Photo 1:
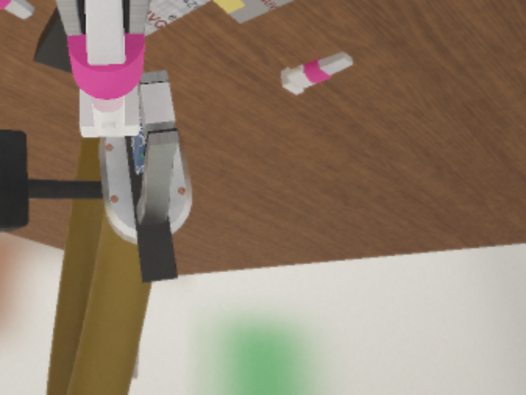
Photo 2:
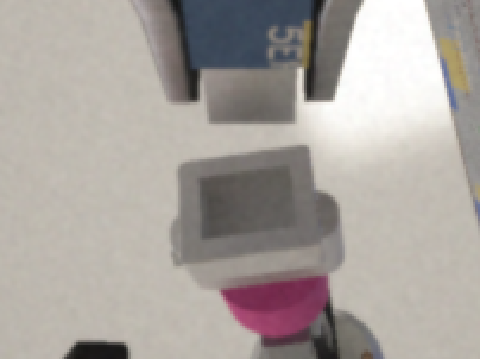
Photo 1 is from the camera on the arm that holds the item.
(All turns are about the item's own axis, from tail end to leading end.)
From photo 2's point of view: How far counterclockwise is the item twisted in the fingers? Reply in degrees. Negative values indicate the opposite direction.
0.0
